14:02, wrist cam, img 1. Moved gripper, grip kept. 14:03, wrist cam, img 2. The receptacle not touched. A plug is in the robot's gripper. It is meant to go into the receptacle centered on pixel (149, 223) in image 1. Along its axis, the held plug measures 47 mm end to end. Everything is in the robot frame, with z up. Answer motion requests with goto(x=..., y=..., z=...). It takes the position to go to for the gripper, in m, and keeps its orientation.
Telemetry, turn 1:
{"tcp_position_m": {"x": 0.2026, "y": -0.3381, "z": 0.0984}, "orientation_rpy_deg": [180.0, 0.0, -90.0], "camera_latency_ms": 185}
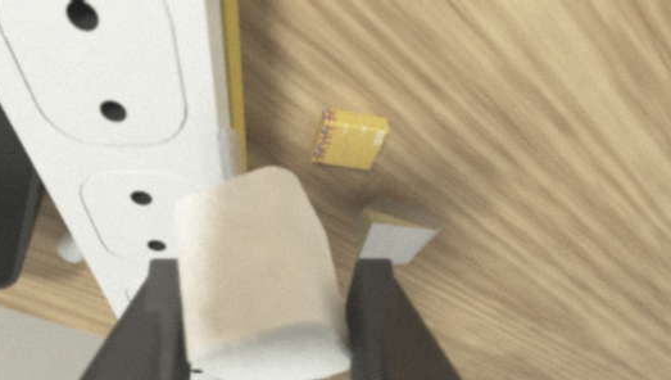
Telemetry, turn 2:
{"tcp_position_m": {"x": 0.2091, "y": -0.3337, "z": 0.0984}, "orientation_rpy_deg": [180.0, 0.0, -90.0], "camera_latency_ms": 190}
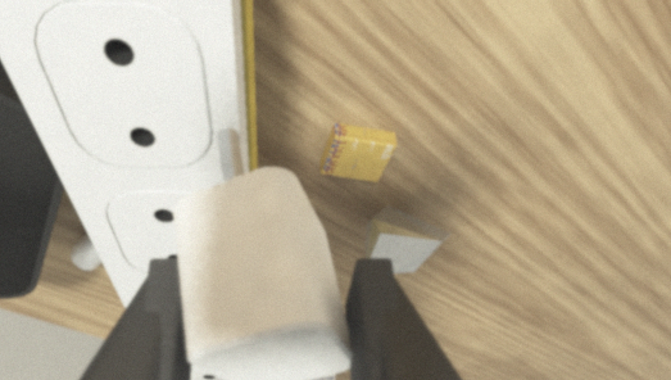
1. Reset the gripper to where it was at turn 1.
goto(x=0.2026, y=-0.3381, z=0.0984)

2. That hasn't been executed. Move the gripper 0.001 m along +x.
goto(x=0.2101, y=-0.3337, z=0.0984)
